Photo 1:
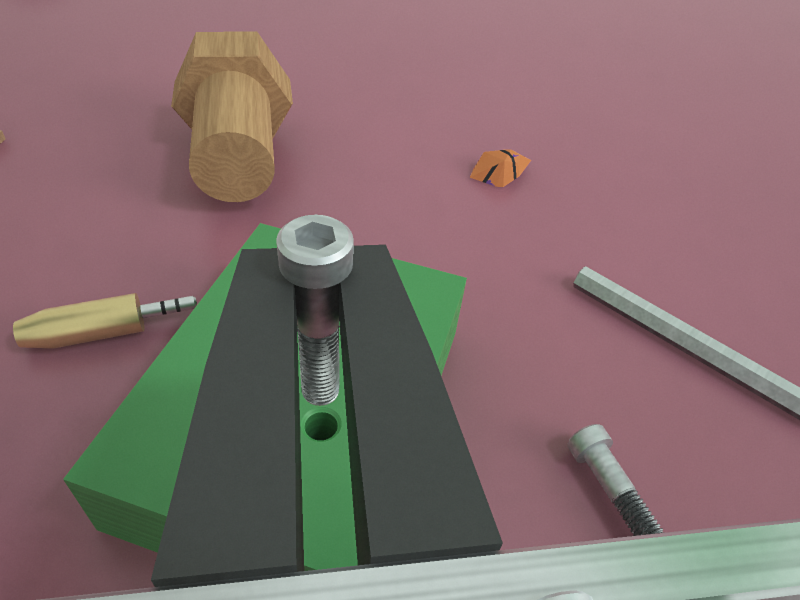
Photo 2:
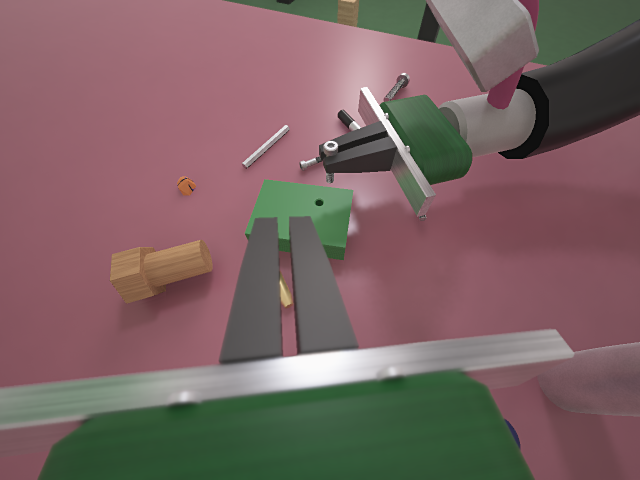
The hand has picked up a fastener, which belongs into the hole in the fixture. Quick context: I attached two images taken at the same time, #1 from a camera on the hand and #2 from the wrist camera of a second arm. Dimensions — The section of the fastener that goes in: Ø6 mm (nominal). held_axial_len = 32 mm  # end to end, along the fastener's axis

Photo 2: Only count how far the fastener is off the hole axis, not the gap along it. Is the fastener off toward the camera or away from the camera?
away from the camera
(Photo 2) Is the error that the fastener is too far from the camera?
Yes
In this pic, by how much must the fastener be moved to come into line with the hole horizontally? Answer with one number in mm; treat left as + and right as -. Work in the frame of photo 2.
+8.2 mm
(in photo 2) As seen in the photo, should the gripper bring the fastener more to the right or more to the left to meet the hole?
It should bring it more to the left.
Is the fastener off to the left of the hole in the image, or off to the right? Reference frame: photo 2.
It's off to the right.
